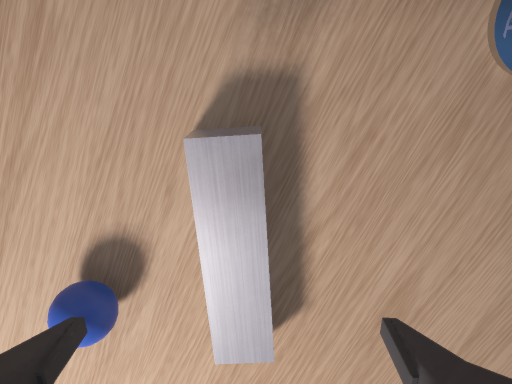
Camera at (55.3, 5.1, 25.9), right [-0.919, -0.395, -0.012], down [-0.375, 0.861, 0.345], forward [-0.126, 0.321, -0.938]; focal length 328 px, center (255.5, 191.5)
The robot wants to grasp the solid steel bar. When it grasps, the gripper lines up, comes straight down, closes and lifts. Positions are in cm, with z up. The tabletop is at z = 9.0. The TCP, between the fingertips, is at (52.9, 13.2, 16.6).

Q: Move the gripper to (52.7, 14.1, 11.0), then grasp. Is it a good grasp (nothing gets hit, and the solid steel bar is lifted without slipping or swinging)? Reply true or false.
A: true

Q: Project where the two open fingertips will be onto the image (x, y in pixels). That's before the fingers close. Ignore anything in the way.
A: (138, 260) and (336, 260)

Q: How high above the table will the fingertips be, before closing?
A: 2.0 cm
